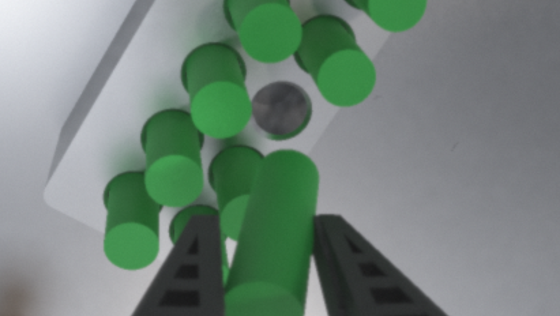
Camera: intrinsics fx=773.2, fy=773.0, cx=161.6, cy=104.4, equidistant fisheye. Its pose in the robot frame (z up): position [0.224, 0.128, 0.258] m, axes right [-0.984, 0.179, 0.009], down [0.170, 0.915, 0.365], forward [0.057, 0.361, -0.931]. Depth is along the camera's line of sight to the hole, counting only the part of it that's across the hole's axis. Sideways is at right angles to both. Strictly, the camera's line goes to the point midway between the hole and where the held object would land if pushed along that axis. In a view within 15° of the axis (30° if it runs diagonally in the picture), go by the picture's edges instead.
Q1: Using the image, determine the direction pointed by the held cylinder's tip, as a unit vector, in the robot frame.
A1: [-0.23, 0.02, -0.97]

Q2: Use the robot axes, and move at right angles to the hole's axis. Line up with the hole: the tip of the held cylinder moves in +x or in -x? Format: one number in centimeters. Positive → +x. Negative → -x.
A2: -0.5

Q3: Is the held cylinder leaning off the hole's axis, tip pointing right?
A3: Yes

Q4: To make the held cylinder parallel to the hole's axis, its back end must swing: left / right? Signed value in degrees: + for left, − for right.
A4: -13

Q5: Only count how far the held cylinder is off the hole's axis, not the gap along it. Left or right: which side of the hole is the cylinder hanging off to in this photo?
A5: left

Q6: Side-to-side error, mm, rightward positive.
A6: -5 mm

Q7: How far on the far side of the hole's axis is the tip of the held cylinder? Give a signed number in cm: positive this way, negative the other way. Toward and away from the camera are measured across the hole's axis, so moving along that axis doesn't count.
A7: -0.3

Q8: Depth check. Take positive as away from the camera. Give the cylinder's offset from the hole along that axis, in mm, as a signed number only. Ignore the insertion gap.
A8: -3

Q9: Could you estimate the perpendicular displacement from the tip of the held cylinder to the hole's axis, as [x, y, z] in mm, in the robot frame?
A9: [-5.2, 2.4, 0.0]

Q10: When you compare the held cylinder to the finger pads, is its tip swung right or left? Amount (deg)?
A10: 11° right

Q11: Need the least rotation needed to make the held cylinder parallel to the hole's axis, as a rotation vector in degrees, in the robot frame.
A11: [-1, -14, 0]

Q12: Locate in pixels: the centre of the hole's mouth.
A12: (280, 111)

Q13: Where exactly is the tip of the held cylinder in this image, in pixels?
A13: (287, 178)

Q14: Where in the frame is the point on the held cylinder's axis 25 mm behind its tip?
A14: (277, 232)

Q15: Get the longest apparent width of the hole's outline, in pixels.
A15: 55

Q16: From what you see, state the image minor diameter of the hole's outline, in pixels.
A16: 50

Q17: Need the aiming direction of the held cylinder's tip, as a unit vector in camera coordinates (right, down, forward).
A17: [0.23, -0.38, 0.90]

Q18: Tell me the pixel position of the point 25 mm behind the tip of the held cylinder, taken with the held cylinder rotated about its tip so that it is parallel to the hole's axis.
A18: (305, 231)

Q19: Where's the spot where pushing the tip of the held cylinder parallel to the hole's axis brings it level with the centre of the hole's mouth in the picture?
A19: (262, 106)

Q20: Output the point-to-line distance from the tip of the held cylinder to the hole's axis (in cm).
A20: 0.6
